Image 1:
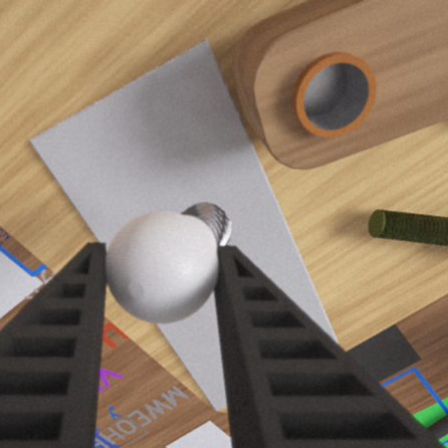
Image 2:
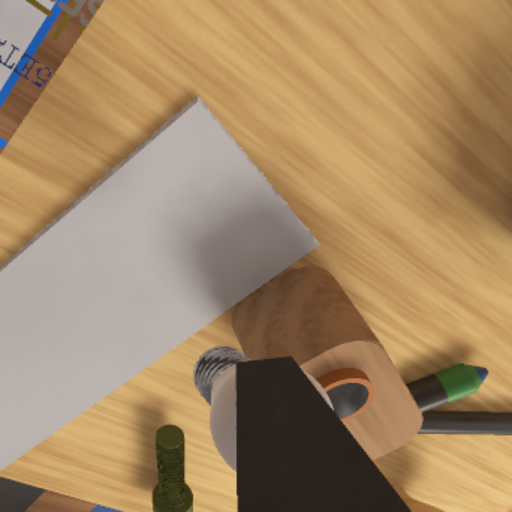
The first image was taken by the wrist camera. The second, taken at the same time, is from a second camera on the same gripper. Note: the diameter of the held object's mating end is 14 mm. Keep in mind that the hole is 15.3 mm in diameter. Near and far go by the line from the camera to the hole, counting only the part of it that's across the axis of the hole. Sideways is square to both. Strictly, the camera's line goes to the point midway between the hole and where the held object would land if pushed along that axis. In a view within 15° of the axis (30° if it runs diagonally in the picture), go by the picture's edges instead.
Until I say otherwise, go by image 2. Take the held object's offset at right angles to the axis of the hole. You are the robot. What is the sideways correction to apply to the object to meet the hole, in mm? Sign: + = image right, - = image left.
+23.8 mm
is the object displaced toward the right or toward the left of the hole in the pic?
toward the left
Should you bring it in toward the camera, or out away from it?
Out away from it
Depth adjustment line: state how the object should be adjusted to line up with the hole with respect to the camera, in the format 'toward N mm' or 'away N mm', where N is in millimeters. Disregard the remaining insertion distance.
away 35.8 mm
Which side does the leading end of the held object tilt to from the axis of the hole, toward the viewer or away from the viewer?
Away
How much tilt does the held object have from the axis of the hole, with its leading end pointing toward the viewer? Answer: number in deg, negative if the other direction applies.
-24
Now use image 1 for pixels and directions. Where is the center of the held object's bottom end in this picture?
[207, 226]
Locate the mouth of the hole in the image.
[336, 97]
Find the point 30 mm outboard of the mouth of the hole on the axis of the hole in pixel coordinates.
[392, 135]
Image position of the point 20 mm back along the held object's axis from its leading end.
[178, 252]
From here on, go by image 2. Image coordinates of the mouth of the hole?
[341, 402]
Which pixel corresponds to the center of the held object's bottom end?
[219, 372]
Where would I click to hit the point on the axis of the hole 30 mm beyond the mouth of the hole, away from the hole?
[397, 500]
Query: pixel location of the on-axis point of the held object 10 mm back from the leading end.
[235, 387]
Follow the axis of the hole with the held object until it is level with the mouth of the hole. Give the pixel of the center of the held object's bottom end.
[215, 363]
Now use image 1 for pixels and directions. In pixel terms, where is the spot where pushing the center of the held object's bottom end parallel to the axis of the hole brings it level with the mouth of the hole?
[205, 221]
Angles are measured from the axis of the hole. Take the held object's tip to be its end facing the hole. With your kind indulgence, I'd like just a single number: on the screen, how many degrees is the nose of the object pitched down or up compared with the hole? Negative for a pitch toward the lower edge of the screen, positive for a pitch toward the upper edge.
-8°
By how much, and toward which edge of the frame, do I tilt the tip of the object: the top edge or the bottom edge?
8° toward the top edge
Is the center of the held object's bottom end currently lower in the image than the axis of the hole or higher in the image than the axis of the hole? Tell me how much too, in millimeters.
31.5 mm lower
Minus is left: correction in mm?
29.3 mm
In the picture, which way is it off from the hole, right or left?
left
